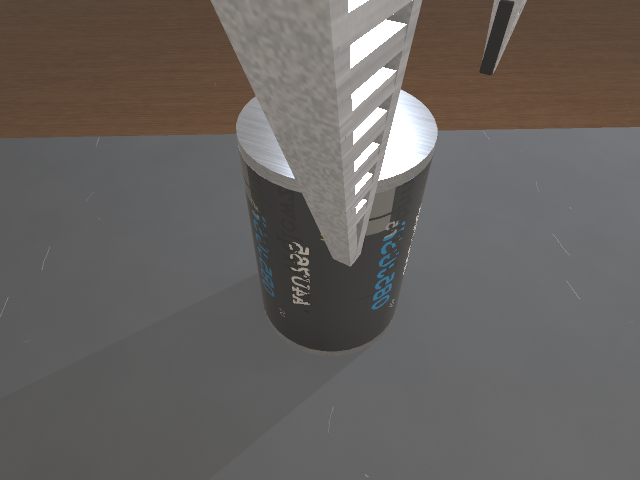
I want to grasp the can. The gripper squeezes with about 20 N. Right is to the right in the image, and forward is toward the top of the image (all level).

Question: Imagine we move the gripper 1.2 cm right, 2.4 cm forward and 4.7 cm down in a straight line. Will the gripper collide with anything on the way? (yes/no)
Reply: no
